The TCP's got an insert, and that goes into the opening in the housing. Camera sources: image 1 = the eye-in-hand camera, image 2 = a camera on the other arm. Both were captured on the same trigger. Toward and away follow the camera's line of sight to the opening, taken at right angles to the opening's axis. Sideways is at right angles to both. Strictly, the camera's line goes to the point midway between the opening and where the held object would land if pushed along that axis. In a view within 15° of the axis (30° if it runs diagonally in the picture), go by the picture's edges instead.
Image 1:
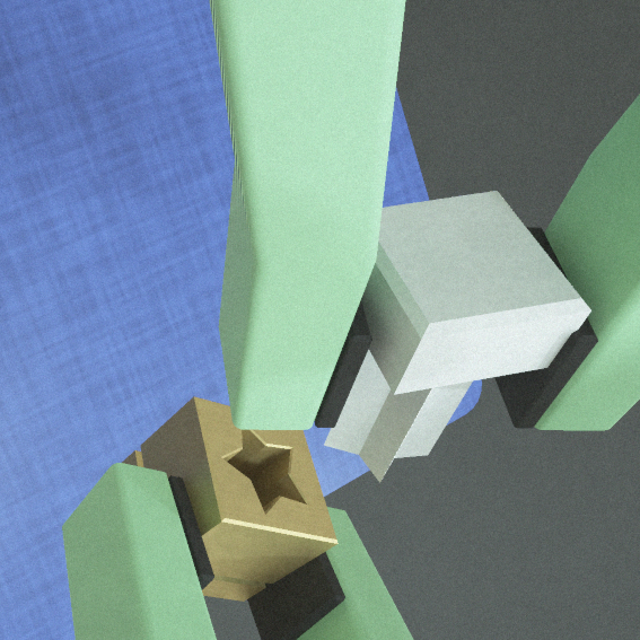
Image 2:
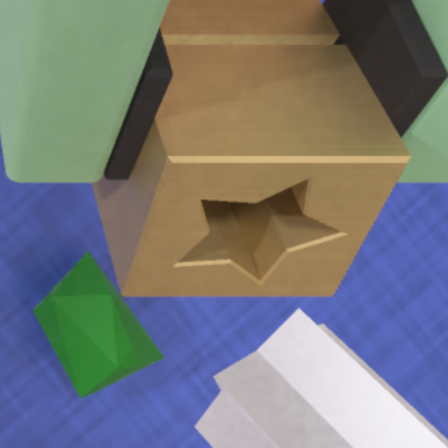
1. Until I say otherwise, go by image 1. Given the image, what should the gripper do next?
Tilt the insert's back end 16° down in the image and 24° farther from the camera, pivoting on its tip. Twist it 6° clockwise, as seen from its back end. Move the insert 5 mm up in the image and 3 mm closer to the camera. Then push it straight in.
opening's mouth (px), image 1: (266, 467)
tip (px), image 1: (373, 436)
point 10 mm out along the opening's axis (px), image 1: (312, 433)
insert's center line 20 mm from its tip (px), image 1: (419, 344)
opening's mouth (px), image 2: (257, 234)
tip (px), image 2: (258, 366)
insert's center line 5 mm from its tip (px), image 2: (307, 416)
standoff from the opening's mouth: 15 mm
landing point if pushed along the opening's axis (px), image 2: (204, 217)
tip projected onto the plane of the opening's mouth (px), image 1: (299, 488)
